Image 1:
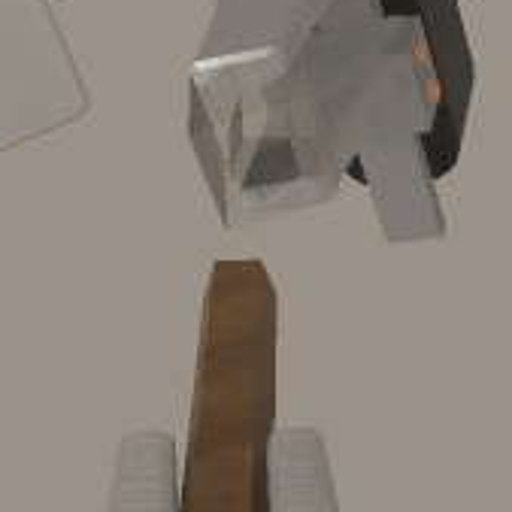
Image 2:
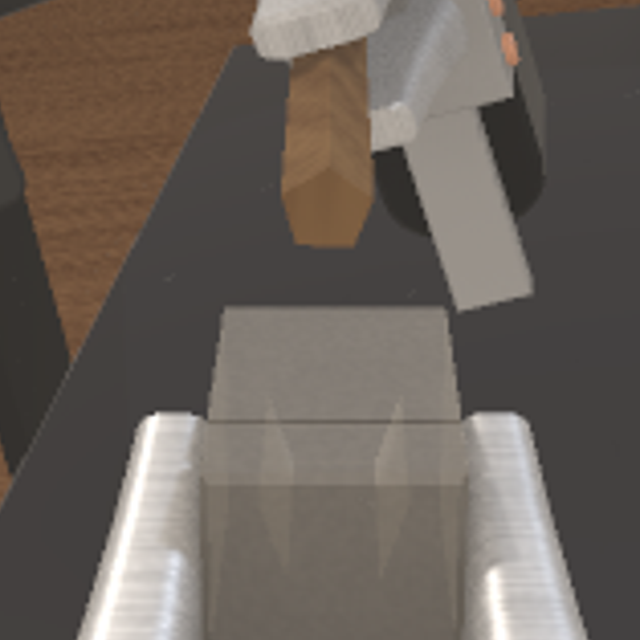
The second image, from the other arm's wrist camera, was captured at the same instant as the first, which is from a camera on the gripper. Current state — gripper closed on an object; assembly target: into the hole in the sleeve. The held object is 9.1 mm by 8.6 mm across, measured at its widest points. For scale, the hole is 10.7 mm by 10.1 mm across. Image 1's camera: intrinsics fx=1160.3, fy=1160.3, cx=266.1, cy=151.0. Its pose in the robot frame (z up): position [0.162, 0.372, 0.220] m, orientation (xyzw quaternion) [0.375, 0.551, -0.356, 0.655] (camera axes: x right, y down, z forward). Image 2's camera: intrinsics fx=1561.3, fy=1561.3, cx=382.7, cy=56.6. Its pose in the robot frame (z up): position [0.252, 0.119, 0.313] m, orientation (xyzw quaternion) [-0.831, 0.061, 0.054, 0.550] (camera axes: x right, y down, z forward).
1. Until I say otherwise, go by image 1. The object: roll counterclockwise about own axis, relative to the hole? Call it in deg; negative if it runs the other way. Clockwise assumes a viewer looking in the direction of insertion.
3
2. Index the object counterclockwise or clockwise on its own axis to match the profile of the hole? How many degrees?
Clockwise, 3°
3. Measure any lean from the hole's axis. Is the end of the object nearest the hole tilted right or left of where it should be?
right
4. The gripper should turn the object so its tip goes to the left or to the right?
So the tip goes to the left.
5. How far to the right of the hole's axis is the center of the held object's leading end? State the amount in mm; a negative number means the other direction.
-5
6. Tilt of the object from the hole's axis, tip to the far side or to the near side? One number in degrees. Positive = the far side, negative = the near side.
-1
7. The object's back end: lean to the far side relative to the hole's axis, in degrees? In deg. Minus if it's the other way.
1
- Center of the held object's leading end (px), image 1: [239, 286]
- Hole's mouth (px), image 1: [266, 167]
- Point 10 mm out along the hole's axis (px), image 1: [269, 200]
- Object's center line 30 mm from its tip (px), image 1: [227, 458]
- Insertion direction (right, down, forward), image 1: [-0.04, -0.45, 0.89]
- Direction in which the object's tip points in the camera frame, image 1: [0.02, -0.47, 0.88]
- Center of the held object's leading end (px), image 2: [326, 210]
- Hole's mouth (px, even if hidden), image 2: [334, 409]
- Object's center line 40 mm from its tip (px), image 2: [328, 63]
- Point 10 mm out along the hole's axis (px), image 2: [334, 350]
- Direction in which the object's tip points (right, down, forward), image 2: [0.03, 0.36, -0.93]
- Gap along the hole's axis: 30 mm
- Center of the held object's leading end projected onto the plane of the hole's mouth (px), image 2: [323, 359]
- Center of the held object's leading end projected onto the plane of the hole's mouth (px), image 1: [235, 171]
